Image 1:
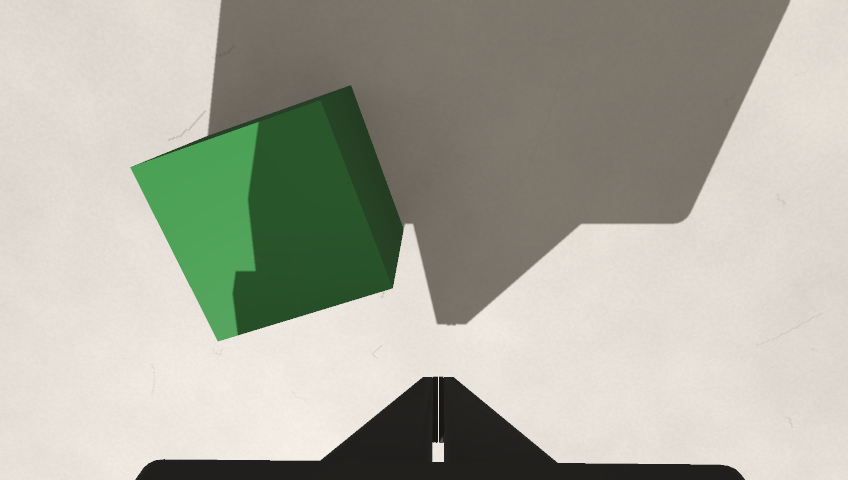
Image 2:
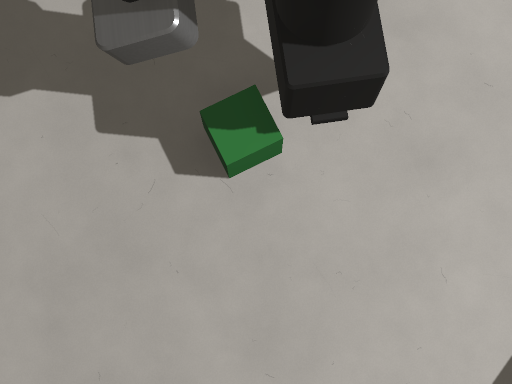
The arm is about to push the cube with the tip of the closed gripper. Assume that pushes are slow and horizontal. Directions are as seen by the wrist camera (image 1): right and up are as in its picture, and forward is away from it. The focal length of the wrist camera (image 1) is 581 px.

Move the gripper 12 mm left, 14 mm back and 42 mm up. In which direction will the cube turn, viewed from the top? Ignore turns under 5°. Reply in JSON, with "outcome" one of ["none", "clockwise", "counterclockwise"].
{"outcome": "counterclockwise"}
